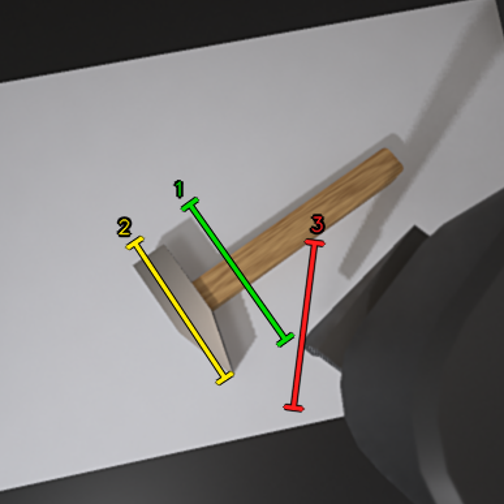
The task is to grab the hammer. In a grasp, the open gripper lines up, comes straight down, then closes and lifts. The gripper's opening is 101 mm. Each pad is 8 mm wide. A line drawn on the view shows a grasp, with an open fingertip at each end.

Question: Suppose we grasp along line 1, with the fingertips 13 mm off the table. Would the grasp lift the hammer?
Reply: Yes.
